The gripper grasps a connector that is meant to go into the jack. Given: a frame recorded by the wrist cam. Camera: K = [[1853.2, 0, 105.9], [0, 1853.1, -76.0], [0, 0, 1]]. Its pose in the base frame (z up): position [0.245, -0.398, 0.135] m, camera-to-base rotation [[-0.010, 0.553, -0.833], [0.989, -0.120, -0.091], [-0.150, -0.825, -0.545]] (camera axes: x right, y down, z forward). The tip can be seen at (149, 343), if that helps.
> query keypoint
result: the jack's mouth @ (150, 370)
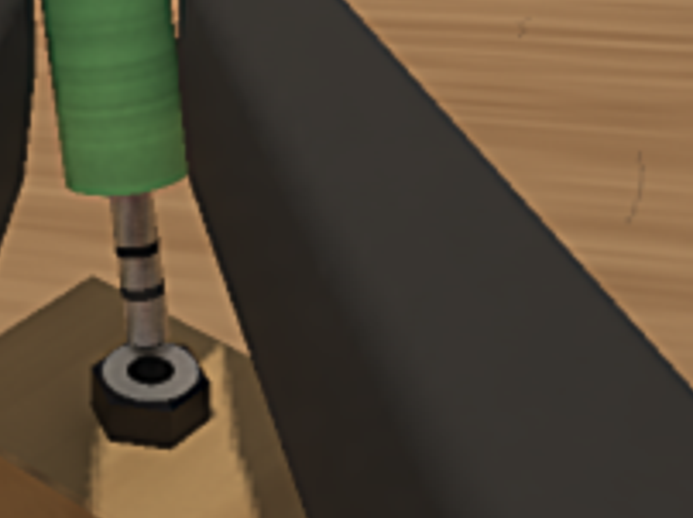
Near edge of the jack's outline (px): (150, 385)
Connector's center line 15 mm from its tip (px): (126, 163)
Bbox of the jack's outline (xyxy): [126, 355, 174, 385]
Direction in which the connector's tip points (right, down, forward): [0.12, 0.98, 0.16]

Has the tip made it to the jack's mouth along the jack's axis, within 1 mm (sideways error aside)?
Yes
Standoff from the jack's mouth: 0.5 mm
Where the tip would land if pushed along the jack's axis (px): (149, 348)
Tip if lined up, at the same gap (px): (150, 365)

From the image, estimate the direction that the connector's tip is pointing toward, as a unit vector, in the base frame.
[0.41, -0.01, -0.91]

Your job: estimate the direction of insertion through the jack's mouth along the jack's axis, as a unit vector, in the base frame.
[0.17, -0.15, -0.97]

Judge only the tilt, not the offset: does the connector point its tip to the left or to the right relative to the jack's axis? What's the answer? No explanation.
Right

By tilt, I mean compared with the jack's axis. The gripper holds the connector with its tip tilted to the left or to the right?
The tip is tilted to the right.

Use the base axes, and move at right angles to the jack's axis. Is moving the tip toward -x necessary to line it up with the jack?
No

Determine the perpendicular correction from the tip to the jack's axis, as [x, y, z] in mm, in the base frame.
[2.8, 0.1, 0.5]

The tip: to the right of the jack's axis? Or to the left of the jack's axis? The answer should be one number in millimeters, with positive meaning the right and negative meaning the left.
-0.1

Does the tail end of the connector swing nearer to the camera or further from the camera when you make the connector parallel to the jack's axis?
Nearer

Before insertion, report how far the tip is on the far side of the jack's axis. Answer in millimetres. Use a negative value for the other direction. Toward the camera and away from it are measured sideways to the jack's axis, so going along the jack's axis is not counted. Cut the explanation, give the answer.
2.9
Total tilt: 16°
